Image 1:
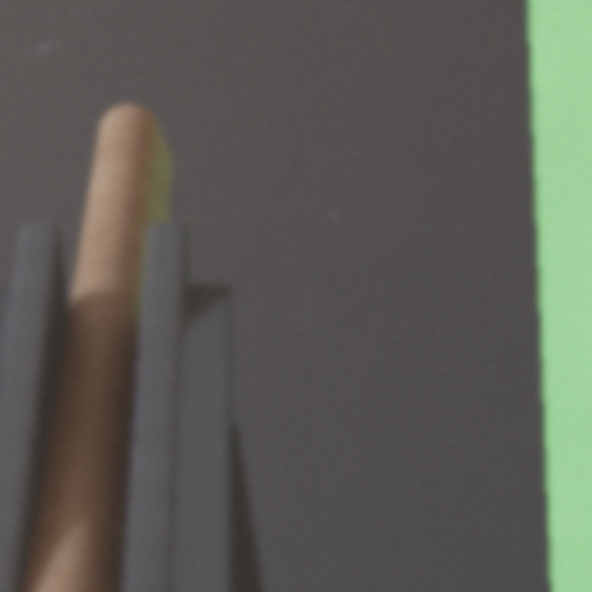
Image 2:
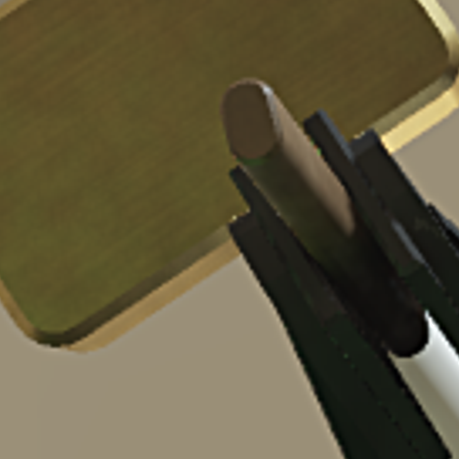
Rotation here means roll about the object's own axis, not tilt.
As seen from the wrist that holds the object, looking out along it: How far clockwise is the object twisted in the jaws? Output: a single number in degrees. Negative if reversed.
-16.6
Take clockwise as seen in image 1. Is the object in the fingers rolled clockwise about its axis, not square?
No
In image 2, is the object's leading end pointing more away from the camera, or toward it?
Toward
